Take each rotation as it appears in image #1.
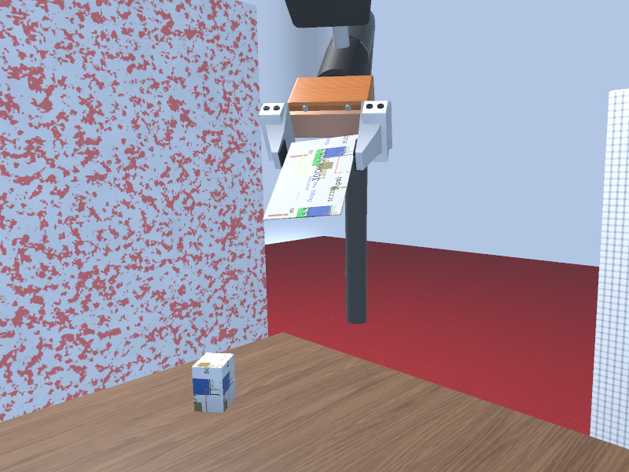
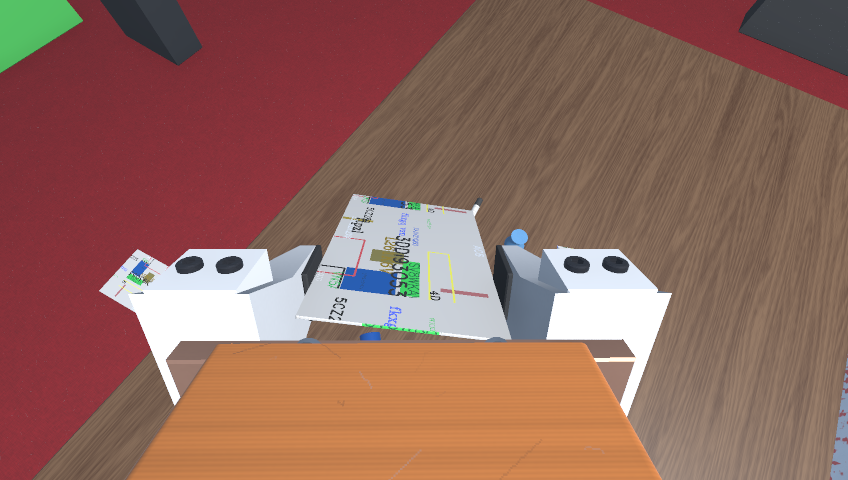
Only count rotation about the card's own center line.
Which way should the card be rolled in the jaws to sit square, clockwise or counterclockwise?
Clockwise

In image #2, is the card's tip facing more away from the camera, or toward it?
Away
